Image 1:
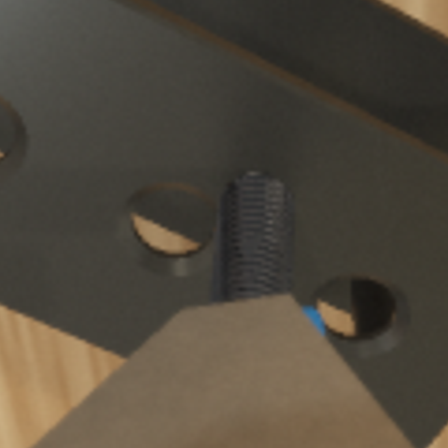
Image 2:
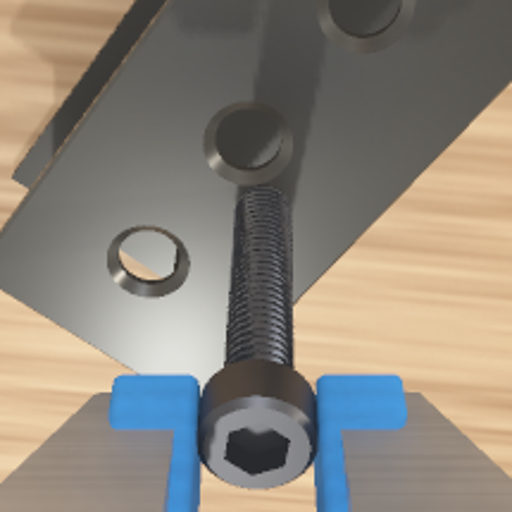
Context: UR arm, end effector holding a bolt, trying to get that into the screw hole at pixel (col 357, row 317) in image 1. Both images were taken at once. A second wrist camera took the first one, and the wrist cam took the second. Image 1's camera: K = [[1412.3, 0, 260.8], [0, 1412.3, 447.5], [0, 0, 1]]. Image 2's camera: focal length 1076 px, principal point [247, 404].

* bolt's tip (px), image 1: [256, 203]
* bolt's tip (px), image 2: [263, 210]
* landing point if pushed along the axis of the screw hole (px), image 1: [256, 202]
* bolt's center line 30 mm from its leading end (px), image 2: [258, 391]
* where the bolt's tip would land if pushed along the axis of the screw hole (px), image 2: [263, 209]
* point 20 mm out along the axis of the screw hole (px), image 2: [127, 376]

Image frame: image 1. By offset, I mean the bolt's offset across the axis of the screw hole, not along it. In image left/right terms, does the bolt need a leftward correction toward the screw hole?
No
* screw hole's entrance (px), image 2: [148, 262]
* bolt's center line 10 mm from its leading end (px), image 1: [252, 277]

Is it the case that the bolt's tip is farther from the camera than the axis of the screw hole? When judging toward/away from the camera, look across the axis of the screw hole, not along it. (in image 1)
no

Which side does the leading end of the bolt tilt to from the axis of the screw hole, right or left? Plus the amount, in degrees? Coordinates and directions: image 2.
0.0°
